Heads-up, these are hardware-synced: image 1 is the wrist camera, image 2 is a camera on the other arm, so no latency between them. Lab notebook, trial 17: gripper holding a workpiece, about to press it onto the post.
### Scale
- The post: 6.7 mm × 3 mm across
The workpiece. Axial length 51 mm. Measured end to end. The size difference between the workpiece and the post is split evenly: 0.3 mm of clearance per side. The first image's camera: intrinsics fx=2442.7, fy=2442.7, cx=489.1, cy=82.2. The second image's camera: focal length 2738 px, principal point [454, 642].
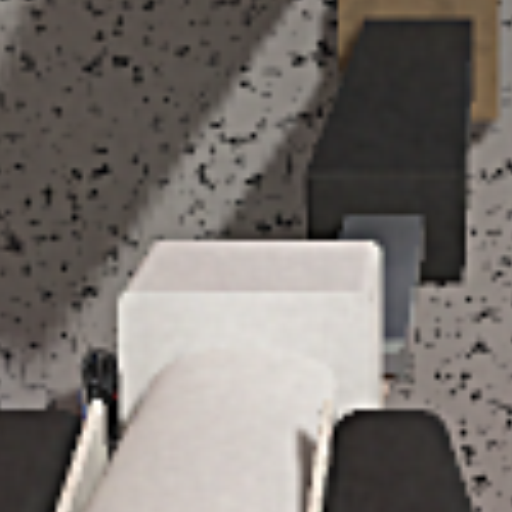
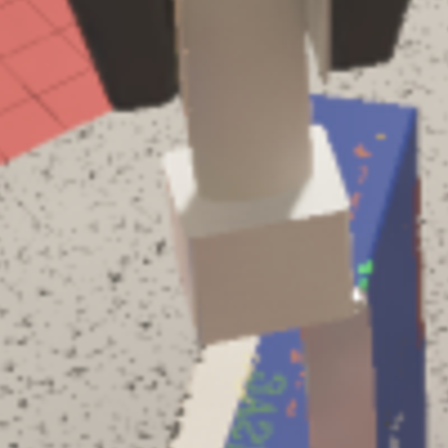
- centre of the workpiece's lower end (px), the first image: [266, 325]
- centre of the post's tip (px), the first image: [357, 364]
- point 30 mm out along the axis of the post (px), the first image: [330, 504]
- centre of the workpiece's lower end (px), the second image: [265, 290]
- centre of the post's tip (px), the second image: [333, 299]
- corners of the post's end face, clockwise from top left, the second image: [306, 299], [357, 289], [360, 299], [309, 309]
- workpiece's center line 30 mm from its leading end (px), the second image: [243, 58]
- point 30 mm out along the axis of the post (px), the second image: [317, 67]
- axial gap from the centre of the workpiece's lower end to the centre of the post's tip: 0 mm
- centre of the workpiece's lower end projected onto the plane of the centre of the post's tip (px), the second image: [265, 291]
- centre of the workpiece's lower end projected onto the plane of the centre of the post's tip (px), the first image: [266, 324]
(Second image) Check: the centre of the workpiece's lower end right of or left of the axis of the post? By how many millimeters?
left, 7 mm
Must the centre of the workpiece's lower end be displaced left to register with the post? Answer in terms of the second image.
no
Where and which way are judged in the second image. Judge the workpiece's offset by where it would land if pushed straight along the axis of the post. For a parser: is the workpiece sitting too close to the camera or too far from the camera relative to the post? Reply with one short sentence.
It is too far from the camera.
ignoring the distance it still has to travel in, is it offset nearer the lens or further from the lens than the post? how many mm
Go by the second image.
further from the lens, 2 mm
